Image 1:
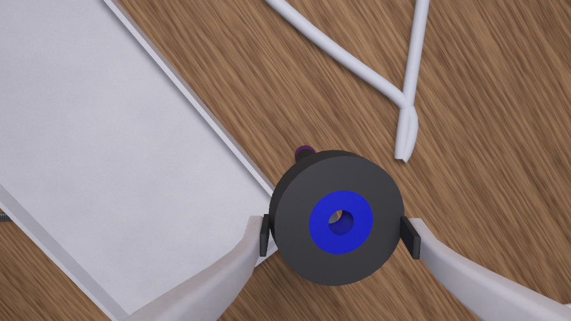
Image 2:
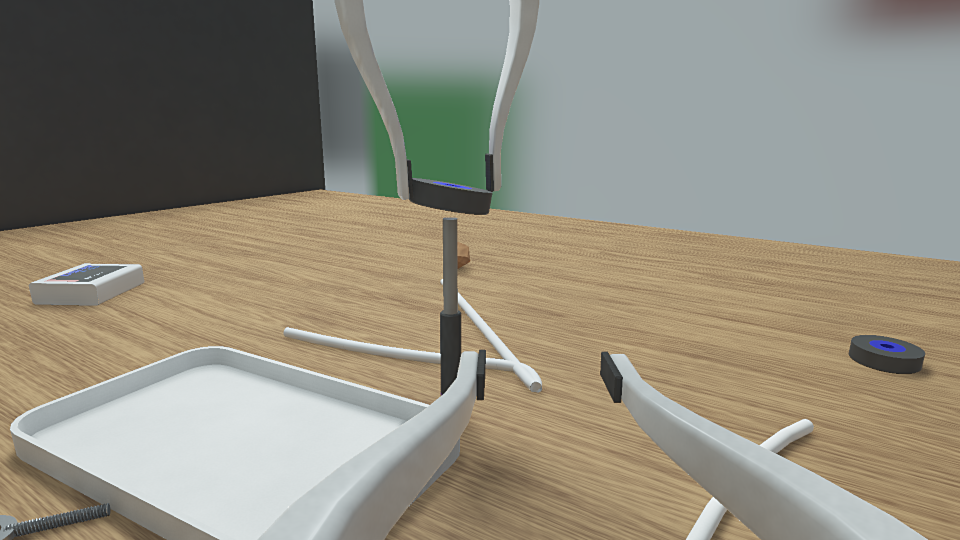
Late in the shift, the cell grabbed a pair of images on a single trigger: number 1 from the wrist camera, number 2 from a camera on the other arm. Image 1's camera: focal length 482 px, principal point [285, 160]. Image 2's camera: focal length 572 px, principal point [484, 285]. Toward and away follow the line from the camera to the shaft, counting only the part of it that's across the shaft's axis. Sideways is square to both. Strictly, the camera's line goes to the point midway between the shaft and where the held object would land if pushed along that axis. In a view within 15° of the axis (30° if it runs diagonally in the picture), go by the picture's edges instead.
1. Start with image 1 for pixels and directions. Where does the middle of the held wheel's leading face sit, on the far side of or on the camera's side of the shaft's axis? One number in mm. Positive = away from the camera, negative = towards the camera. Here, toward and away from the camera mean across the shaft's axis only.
-2.9
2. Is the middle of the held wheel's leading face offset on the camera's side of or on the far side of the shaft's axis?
Camera's side
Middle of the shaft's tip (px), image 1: [326, 217]
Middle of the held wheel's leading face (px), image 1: [330, 211]
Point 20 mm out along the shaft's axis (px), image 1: [334, 240]
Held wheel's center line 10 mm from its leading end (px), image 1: [340, 222]
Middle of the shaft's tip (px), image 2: [450, 218]
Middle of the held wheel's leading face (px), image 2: [448, 207]
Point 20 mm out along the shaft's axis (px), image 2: [449, 175]
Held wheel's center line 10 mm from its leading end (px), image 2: [452, 186]
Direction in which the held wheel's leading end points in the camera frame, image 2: [-0.17, 0.96, 0.21]
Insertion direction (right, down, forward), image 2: [-0.01, 0.96, 0.29]
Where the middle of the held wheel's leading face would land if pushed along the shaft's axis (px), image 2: [448, 217]
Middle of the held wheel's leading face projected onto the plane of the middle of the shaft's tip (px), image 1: [328, 207]
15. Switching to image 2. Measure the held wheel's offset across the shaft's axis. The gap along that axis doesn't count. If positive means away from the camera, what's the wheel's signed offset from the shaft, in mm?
+3.3 mm
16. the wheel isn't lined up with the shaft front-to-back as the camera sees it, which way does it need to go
forward, toward the camera
